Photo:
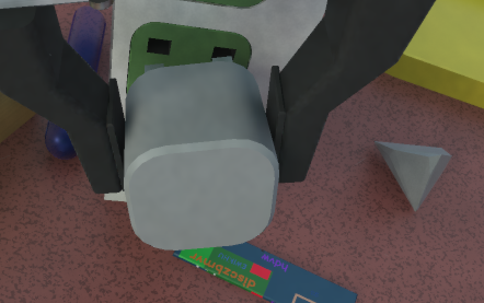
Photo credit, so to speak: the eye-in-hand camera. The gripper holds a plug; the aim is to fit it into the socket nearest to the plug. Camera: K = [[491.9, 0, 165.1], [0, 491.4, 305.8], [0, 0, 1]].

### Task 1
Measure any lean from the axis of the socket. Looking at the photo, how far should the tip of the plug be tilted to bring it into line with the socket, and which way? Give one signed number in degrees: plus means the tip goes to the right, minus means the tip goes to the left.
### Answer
2.5°
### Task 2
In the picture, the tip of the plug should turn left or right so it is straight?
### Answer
right
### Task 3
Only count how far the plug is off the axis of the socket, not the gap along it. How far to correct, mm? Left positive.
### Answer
1 mm
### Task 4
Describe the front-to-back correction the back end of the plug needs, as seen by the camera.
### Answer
Leaning away from the camera
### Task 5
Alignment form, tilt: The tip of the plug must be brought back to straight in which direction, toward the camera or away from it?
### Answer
The tip must be brought back 9.3° toward the camera.
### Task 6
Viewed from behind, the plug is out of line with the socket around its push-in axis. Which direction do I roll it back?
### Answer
Clockwise
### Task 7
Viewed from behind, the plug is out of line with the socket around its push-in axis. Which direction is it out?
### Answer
Counterclockwise
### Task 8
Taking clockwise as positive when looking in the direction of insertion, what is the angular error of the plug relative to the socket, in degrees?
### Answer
-13.3°
